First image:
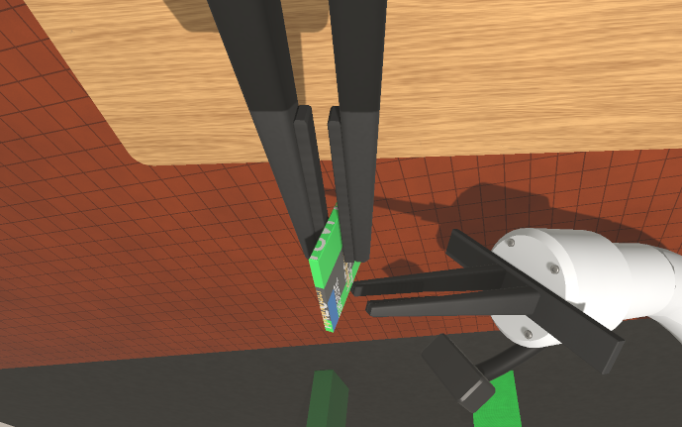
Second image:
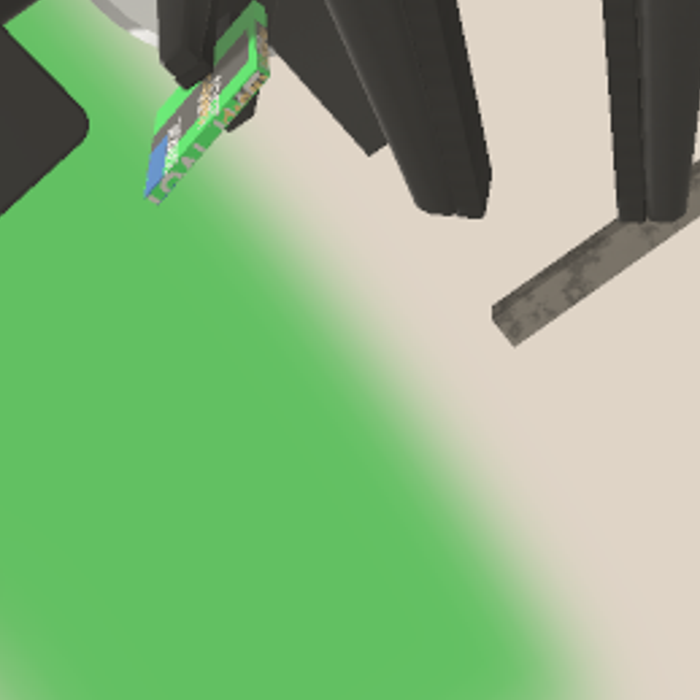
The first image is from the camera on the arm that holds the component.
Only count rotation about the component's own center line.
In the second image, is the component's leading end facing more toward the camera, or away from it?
Toward

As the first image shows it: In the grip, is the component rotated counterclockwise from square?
No
